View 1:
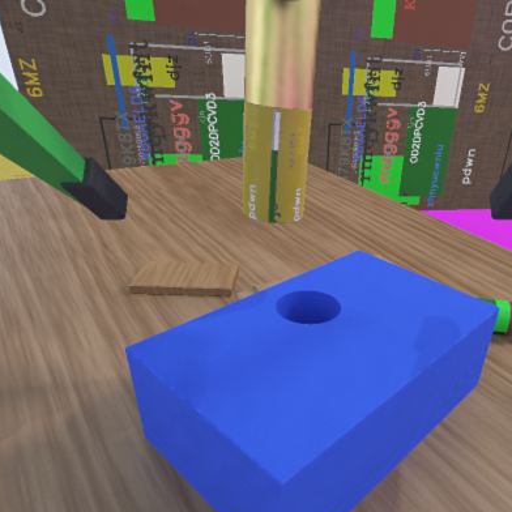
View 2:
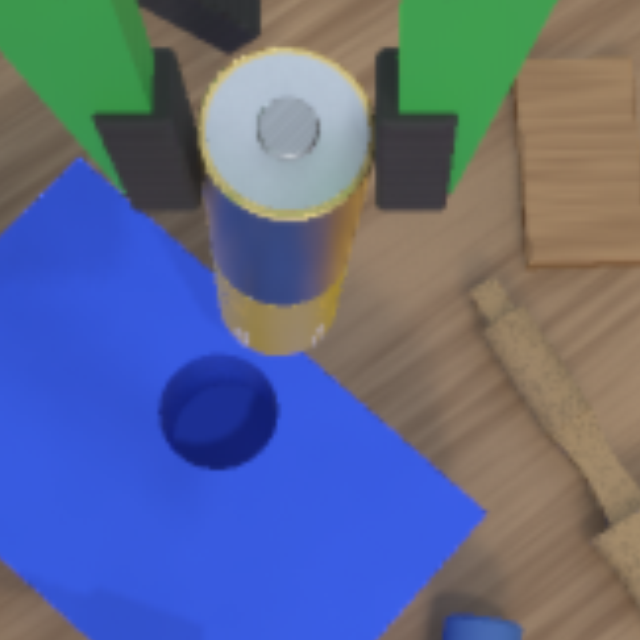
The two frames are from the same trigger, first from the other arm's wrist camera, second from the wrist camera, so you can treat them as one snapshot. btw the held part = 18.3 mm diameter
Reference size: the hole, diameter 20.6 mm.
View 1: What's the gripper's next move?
Tilt the held part's upper end 3 degrees left and 3 degrees to the near side, pivoting on its tip. Move the held part 11.2 mm right and 12.0 mm to the near side. Then slide it straight in.
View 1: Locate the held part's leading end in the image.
(272, 214)
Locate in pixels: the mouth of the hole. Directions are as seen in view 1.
(308, 306)
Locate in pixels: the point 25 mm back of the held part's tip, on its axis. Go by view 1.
(277, 126)
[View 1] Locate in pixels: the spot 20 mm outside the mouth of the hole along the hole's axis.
(310, 247)
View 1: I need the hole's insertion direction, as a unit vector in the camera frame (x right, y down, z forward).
[-0.06, 0.85, 0.53]
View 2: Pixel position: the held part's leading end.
(278, 298)
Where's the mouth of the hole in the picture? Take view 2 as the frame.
(218, 411)
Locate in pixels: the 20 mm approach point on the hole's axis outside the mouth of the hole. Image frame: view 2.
(207, 382)
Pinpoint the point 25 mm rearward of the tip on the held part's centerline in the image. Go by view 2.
(280, 250)
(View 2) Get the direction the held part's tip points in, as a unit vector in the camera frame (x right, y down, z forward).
[-0.09, 0.12, 0.99]
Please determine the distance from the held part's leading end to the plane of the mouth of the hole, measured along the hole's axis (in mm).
25.3
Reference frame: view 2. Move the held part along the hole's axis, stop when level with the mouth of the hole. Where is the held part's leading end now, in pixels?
(283, 343)
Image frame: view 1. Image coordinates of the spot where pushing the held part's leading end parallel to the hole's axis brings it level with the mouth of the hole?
(273, 287)
